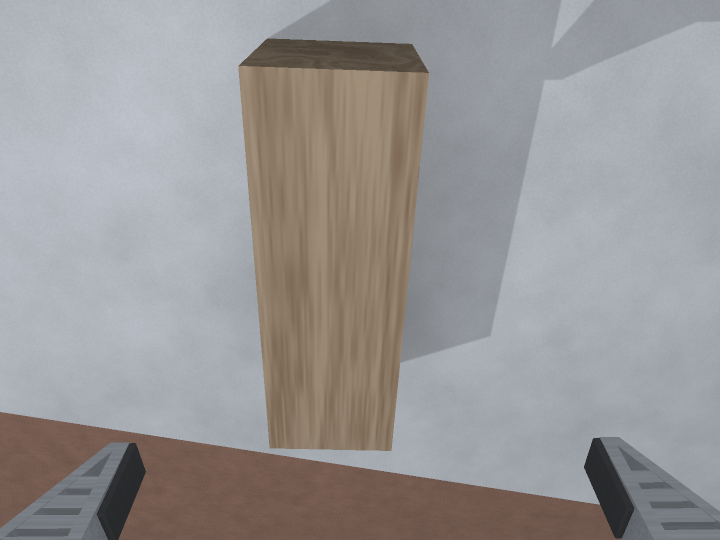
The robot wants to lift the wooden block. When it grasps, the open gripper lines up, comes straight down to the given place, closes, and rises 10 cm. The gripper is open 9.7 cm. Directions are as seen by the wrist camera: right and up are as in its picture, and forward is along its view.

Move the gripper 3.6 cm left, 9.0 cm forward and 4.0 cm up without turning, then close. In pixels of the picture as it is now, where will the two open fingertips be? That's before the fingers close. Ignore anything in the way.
(145, 271) and (394, 268)

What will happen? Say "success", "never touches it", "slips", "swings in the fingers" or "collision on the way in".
collision on the way in

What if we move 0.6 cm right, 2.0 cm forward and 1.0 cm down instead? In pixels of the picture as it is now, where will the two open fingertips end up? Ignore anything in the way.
(196, 469) and (575, 465)

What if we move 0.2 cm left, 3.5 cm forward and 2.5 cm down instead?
(187, 500) and (527, 496)

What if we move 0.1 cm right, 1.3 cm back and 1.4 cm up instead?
(119, 411) and (624, 405)

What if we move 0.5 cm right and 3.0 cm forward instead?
(206, 417) and (558, 413)

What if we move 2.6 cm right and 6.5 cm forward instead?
(298, 388) and (581, 384)

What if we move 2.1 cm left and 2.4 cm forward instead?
(101, 423) and (468, 419)

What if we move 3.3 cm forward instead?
(191, 414) and (535, 410)
